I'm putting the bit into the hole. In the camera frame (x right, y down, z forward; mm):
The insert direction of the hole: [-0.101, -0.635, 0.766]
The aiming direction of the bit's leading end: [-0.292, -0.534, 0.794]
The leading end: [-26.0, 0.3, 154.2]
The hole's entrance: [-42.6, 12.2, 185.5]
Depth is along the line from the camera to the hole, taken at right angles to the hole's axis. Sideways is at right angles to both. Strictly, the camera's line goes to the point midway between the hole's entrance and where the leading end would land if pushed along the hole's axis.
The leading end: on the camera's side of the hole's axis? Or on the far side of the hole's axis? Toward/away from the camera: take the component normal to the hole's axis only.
Camera's side

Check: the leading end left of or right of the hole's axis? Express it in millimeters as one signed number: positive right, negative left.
9.3

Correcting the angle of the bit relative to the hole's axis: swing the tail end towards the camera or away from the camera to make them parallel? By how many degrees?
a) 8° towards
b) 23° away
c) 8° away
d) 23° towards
c

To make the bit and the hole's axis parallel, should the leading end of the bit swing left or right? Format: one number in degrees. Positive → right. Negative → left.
10
